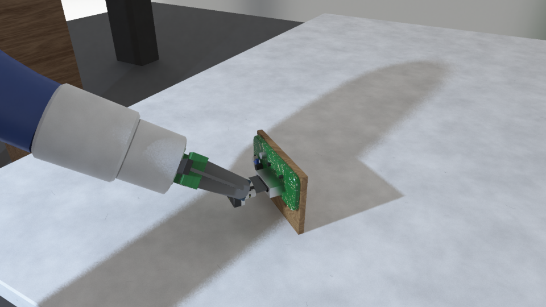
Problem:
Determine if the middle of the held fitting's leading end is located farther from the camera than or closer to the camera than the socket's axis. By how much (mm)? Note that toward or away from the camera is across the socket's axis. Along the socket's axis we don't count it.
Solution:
Can't tell exactly from this view: probably between 6.0 mm closer and 8.0 mm farther. A closer look or another angle would help.
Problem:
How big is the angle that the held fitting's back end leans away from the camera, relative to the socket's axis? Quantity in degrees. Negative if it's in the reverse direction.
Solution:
0
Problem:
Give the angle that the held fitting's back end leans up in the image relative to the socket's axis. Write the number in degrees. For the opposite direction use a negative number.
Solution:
0
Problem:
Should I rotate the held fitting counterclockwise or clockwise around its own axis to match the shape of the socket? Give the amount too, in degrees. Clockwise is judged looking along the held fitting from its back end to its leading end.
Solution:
0°
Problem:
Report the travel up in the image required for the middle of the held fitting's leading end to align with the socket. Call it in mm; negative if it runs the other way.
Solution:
-0.5
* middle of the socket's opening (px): (262, 184)
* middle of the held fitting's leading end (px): (262, 183)
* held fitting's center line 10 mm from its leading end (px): (254, 185)
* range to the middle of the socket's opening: 44.4 cm
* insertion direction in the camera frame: [0.90, -0.21, 0.38]
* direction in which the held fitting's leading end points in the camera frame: [0.90, -0.22, 0.38]
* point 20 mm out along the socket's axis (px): (246, 188)
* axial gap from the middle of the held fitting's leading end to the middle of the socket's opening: 0.2 mm
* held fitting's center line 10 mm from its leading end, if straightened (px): (254, 185)
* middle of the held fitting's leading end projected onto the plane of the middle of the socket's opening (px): (262, 183)
